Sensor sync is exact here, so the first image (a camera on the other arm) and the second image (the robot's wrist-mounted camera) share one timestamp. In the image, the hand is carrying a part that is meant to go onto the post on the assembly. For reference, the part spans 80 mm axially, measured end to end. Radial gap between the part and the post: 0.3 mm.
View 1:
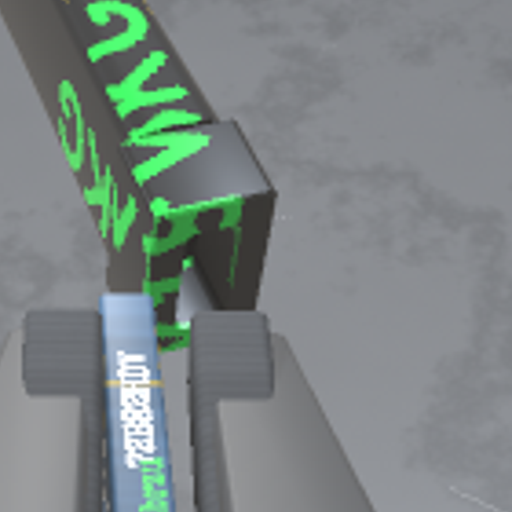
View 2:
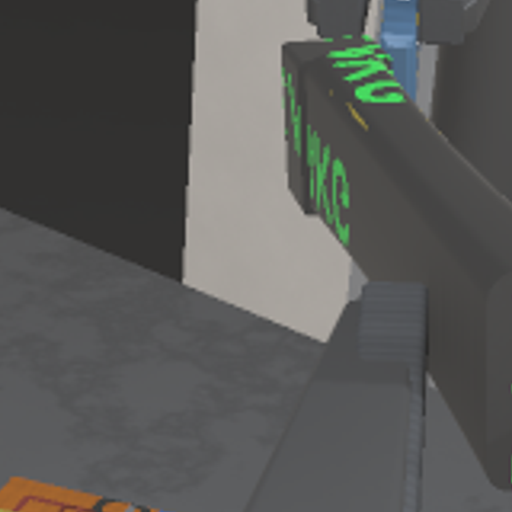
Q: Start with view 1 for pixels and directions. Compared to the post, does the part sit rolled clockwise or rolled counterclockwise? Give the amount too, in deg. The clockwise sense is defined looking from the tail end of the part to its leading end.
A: Clockwise, 0.9°
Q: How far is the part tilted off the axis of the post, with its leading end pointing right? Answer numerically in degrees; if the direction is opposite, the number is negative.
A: +15.5
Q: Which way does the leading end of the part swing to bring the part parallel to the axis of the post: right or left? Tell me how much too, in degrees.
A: Left, 15.5°
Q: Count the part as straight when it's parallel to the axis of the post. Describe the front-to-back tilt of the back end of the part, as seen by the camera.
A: Leaning toward the camera
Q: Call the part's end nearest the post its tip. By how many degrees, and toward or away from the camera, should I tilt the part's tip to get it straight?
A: 19.6 degrees, toward the camera.
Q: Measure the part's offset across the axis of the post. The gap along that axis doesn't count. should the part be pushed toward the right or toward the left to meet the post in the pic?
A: toward the left
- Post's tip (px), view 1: (123, 348)
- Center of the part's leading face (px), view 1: (207, 278)
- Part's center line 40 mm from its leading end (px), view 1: (65, 2)
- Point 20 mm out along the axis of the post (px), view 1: (114, 233)
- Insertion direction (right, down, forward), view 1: [0.02, 0.58, -0.81]
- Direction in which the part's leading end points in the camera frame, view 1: [0.33, 0.76, -0.57]
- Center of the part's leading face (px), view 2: (329, 114)
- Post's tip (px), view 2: (397, 80)
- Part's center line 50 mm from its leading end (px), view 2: (440, 254)
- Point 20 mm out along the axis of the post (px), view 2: (388, 169)
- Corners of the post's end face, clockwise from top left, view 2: (383, 43), (410, 43), (410, 116), (384, 115)
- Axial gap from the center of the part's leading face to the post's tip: 9.9 mm
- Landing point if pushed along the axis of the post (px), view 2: (335, 71)
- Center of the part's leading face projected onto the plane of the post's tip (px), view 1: (216, 337)
